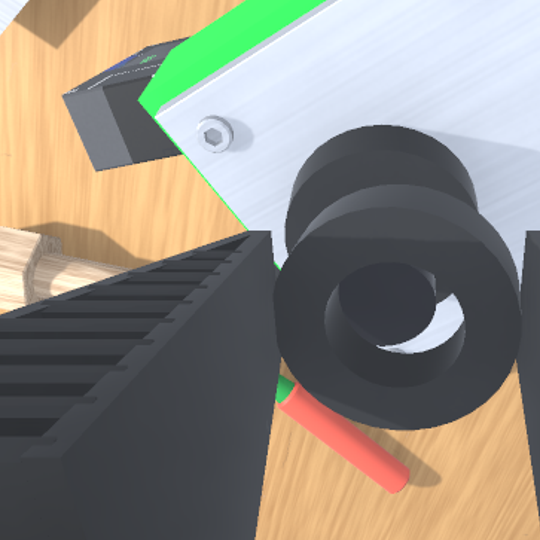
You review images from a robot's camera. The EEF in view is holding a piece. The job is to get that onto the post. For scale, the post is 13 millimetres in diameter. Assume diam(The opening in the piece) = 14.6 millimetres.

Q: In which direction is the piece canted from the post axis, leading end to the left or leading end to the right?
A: Right
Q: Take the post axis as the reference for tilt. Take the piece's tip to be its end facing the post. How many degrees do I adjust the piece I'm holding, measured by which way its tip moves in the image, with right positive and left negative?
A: -7°
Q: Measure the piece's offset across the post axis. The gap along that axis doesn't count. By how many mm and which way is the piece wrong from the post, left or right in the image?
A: 2.5 mm right
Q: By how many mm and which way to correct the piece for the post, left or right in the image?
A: 2.5 mm left
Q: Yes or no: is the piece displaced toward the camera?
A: Yes
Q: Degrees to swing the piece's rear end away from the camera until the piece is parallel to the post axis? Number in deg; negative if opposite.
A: 11
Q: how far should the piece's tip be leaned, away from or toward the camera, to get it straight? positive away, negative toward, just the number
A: -11°
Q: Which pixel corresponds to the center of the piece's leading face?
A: (402,296)
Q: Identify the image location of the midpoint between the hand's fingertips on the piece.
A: (398,292)
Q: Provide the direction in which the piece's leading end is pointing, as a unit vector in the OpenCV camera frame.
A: [0.12, -0.48, 0.87]
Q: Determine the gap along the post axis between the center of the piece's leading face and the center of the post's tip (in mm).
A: 3.1 mm
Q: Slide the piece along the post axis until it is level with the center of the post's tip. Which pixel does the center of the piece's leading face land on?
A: (402,280)
